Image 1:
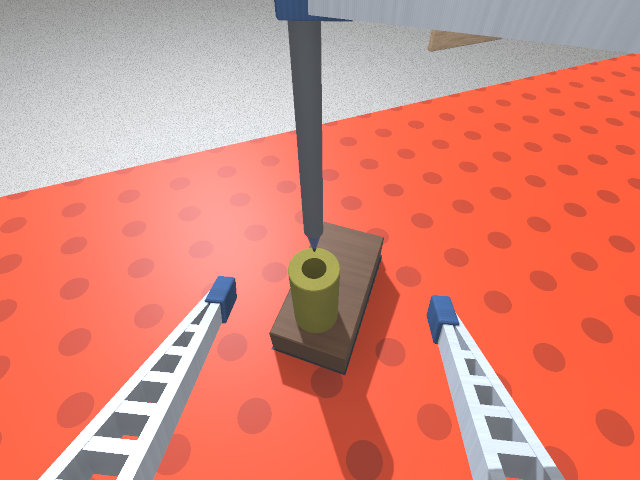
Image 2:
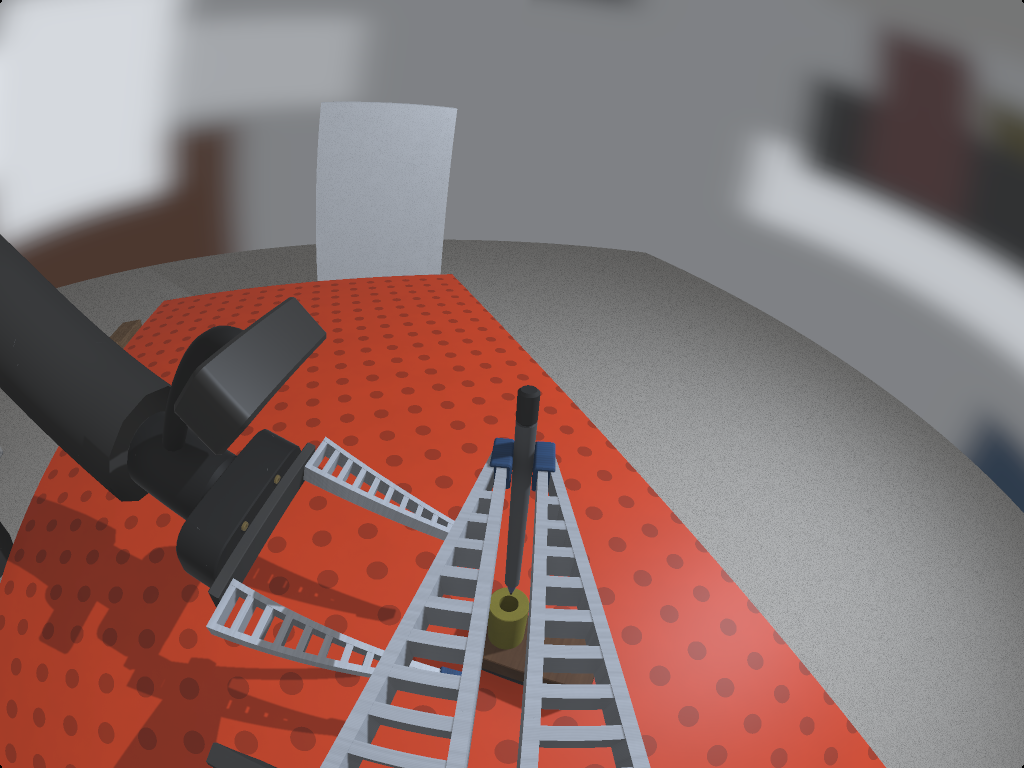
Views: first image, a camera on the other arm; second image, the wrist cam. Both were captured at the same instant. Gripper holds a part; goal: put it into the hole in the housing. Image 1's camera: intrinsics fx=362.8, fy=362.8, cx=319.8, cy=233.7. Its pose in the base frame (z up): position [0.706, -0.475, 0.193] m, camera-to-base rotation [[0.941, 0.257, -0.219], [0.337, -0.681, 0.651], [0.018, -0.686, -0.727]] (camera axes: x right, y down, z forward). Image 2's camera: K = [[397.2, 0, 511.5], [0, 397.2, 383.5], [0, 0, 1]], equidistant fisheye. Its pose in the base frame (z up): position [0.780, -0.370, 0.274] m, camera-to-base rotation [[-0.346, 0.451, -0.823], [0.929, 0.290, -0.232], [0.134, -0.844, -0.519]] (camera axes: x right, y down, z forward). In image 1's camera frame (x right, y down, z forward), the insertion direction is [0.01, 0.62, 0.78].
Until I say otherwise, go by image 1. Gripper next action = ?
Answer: It's lined up and straight, so guide it straight in.
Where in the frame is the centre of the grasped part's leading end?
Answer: (314, 251)
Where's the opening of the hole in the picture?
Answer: (314, 268)
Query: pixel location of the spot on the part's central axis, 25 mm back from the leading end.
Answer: (312, 211)
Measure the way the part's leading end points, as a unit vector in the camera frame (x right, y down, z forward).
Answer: [0.01, 0.62, 0.78]
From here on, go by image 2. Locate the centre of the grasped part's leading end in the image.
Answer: (510, 594)
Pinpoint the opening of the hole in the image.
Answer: (508, 603)
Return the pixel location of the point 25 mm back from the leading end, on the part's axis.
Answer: (513, 569)
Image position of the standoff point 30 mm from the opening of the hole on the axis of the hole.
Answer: (511, 576)
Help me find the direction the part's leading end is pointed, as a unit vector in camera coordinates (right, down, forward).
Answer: [-0.05, 0.87, 0.50]
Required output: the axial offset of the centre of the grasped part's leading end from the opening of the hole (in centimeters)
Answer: 1.2 cm
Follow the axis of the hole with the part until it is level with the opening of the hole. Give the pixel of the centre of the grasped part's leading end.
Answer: (509, 604)
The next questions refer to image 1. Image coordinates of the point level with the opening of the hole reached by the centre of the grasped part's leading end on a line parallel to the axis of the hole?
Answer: (315, 267)
